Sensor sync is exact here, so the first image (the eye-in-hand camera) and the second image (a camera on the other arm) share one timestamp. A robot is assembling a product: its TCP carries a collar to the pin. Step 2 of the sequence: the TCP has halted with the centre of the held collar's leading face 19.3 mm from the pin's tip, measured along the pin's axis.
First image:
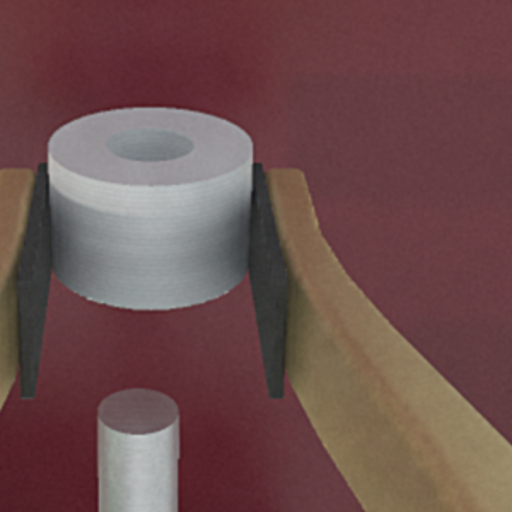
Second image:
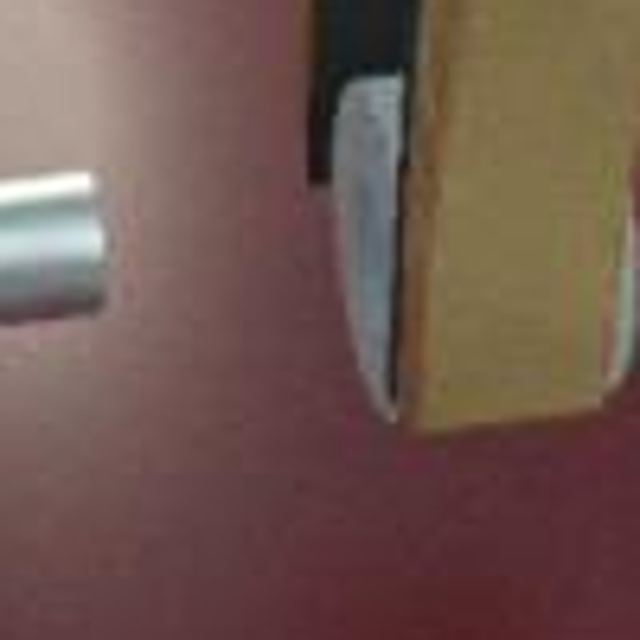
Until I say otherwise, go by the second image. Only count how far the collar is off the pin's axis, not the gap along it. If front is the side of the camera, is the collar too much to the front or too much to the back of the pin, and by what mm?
Too much to the back, 0.6 mm.
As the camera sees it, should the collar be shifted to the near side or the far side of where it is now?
the near side
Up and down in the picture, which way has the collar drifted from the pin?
Down
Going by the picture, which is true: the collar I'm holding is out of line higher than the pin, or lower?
lower
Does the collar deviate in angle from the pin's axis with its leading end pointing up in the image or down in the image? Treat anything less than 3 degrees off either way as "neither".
neither
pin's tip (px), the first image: x=138, y=411
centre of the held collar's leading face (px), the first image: x=150, y=261
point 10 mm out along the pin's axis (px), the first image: x=138, y=340
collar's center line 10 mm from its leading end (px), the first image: x=150, y=186
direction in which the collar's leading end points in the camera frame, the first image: [0.00, 0.94, 0.34]
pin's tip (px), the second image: x=94, y=242
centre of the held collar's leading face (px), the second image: x=369, y=252
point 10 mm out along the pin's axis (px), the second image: x=235, y=223
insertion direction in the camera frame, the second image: [-0.99, 0.13, -0.03]
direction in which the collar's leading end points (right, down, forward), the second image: [-0.99, 0.13, -0.03]
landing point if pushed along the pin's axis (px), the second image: x=99, y=288
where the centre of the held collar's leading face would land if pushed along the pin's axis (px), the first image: x=149, y=397
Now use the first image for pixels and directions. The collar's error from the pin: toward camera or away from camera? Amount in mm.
Away from camera, 2.9 mm.
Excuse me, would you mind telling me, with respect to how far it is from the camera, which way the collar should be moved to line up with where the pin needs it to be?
Nearer the camera
